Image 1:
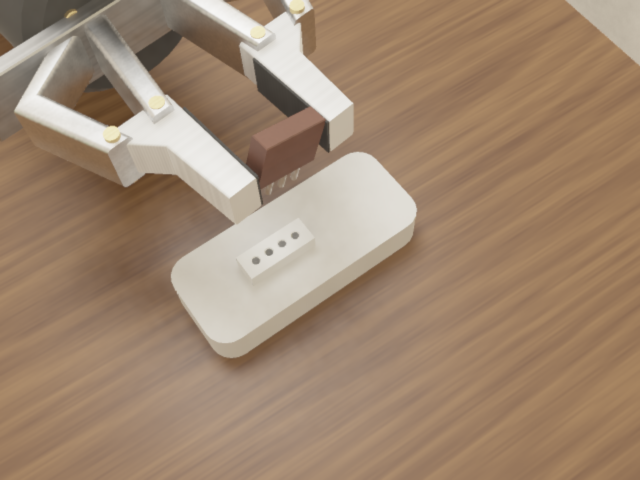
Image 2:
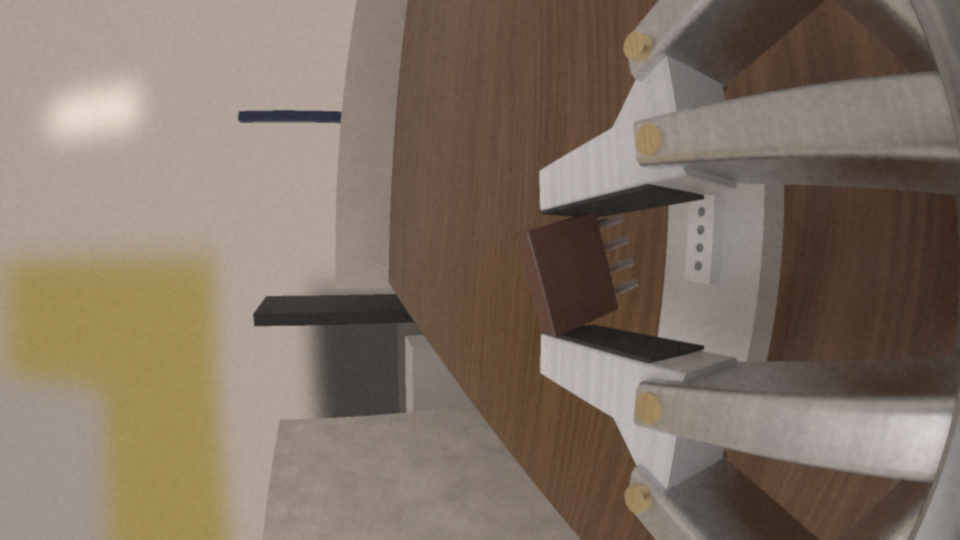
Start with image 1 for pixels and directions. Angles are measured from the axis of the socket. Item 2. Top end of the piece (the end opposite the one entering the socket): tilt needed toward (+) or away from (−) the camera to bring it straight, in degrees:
6.8°
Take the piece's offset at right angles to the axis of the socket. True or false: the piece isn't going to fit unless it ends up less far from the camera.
True
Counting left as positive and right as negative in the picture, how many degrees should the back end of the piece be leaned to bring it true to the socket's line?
15.4°
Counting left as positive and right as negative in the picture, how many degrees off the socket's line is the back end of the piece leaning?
-15.4°
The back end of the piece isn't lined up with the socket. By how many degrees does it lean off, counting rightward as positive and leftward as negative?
+15.4°
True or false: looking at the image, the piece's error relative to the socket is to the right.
True
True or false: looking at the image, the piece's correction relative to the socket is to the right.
False
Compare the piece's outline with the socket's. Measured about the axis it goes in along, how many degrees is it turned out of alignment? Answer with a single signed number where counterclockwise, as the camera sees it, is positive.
+6.7 degrees
